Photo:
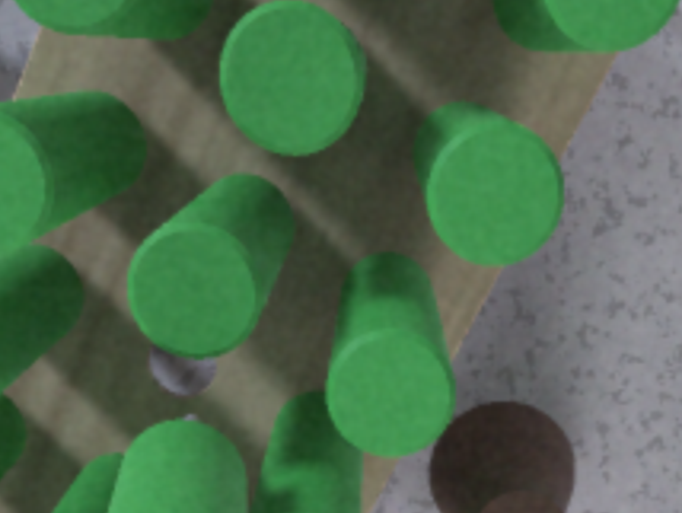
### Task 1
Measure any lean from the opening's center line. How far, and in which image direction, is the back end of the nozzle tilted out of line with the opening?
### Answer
5° to the right
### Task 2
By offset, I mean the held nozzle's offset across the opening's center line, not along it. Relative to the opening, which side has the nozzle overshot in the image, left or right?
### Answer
Right
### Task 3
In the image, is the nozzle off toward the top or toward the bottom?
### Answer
Bottom
